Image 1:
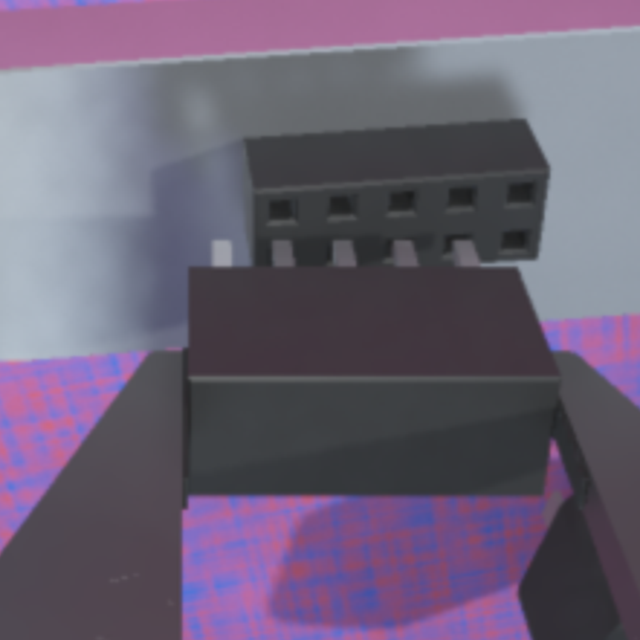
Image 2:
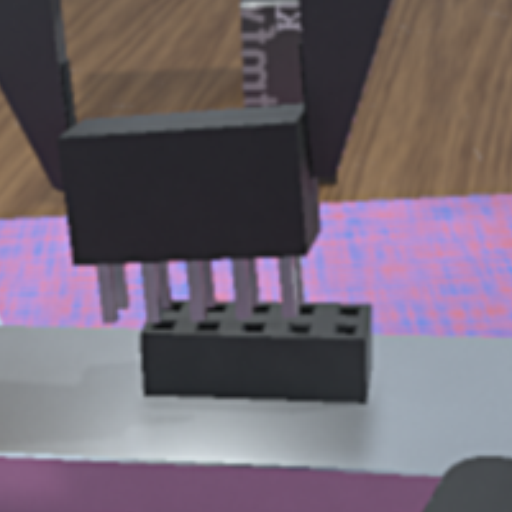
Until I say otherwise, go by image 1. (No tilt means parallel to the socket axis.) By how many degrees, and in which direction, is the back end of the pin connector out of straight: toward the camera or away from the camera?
8°, toward the camera
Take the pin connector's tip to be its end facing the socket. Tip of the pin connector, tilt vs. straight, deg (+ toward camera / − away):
-8°
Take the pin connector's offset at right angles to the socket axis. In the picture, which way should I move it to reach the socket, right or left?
right
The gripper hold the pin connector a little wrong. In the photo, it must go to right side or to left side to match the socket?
Right side
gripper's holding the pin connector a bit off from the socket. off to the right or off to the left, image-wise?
to the left
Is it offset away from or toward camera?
Away
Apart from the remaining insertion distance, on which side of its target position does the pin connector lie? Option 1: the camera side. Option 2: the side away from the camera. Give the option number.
2
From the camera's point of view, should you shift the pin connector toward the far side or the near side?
The near side
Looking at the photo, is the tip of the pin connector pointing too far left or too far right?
It's pointing too far right.
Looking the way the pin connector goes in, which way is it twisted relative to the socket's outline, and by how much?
Clockwise, 2°
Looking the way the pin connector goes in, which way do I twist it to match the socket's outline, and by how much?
Counterclockwise, 2°
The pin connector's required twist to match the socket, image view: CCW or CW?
CCW
